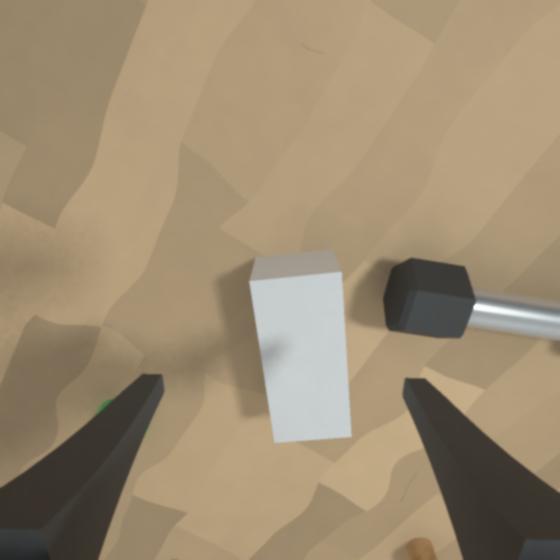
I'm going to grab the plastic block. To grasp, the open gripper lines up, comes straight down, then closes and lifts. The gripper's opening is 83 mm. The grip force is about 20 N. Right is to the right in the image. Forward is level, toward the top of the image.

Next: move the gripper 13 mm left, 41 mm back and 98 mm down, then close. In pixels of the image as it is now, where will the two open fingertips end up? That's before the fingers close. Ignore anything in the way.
[198, 341] and [328, 343]

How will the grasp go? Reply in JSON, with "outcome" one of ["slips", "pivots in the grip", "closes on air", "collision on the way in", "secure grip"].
{"outcome": "collision on the way in"}

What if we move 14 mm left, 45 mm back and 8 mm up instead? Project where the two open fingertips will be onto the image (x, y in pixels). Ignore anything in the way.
[133, 496] and [356, 501]

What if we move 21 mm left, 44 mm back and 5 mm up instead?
[117, 486] and [337, 490]

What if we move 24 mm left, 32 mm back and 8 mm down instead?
[118, 435] and [326, 438]

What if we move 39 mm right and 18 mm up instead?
[273, 420] and [553, 425]
